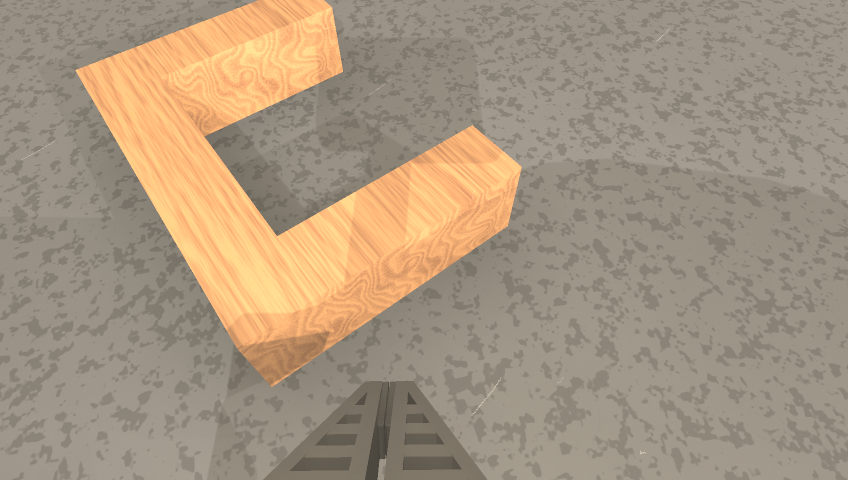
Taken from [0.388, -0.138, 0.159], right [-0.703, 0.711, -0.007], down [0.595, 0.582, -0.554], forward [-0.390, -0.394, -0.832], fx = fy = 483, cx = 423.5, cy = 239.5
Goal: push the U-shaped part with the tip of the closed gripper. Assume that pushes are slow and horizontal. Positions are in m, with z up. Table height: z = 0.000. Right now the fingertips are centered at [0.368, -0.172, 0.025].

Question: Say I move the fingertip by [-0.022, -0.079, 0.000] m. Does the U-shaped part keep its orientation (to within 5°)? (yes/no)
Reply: yes
